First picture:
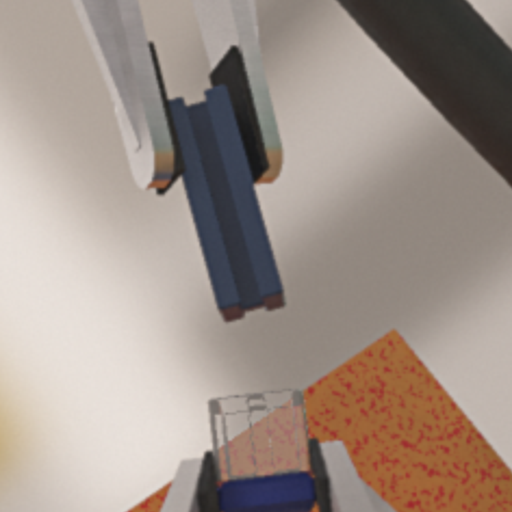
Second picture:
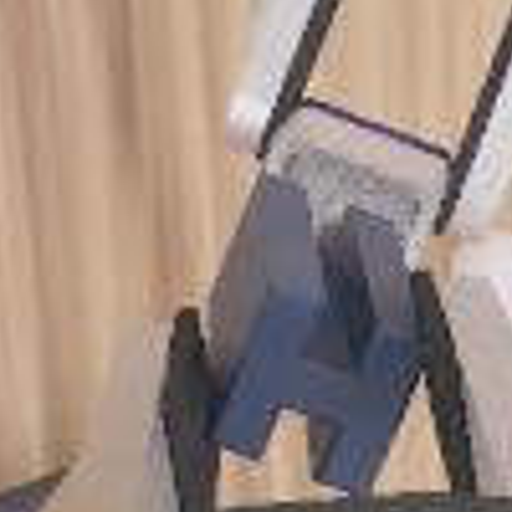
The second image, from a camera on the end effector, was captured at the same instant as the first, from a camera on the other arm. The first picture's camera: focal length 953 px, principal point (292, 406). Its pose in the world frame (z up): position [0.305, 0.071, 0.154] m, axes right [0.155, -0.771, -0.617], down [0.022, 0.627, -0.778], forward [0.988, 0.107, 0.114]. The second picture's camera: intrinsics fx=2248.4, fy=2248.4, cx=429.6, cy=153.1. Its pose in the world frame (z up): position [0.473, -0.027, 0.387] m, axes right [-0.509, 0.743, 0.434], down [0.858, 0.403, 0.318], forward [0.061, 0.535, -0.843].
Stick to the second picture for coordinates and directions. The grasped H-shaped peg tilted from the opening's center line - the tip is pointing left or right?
left
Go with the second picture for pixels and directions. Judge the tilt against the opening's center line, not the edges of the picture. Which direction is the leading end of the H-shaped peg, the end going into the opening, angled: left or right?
left
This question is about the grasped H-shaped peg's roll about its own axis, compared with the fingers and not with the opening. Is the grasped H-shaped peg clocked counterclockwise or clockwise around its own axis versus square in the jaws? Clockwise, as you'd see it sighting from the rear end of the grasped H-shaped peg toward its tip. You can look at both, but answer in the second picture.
clockwise
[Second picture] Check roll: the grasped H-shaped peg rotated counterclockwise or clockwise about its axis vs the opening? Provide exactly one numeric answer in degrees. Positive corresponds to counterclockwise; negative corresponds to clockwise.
-2
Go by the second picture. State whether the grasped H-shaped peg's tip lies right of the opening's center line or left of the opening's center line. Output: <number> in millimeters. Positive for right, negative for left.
-0.6
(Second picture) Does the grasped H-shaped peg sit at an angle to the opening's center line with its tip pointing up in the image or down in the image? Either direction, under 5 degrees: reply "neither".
neither
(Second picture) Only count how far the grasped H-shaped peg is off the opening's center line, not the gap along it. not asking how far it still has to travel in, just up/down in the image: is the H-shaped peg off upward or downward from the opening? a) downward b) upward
b
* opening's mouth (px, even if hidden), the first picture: (256, 402)
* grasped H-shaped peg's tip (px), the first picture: (253, 308)
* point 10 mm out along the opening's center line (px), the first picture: (251, 356)
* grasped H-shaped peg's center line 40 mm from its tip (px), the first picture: (204, 133)
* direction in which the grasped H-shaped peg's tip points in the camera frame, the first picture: [0.27, 0.96, -0.12]
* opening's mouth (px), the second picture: (328, 243)
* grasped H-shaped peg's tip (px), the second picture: (299, 258)
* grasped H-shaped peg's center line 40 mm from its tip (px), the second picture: (316, 371)
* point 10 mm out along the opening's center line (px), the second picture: (317, 266)
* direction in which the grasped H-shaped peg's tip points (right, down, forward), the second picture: [-0.09, -0.19, 0.98]
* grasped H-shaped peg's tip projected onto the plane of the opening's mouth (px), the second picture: (323, 214)
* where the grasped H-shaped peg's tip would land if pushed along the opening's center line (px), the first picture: (264, 398)
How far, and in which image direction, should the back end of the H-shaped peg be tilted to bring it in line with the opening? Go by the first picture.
9° to the right
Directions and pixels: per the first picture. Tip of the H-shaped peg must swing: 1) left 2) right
1
